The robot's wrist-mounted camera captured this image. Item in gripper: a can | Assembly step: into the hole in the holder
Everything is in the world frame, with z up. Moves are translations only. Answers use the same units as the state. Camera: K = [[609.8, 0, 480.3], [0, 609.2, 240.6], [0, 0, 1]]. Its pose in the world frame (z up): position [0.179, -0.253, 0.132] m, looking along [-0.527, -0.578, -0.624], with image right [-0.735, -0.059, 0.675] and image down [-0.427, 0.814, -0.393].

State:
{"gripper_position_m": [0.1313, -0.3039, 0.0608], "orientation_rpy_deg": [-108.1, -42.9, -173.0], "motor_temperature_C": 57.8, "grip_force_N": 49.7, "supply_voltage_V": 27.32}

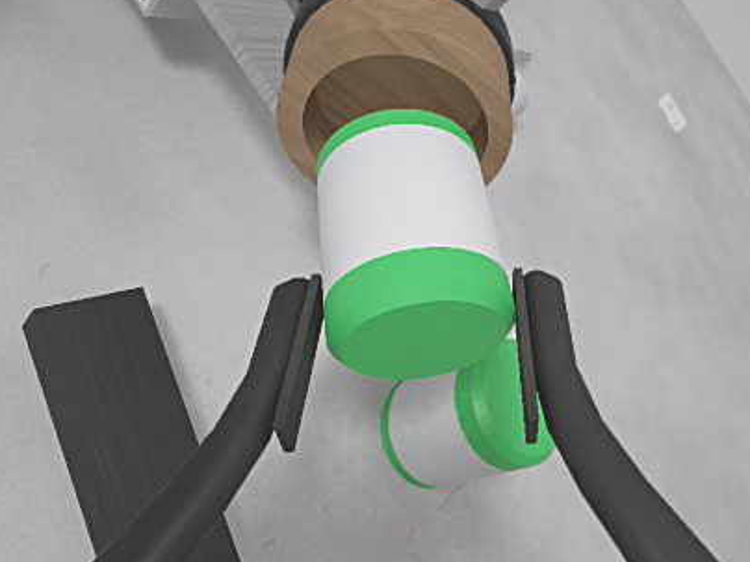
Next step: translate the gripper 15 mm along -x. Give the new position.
[0.1163, -0.3039, 0.0608]
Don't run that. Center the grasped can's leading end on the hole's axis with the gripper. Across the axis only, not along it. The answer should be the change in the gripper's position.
[0.0020, -0.0003, 0.0020]
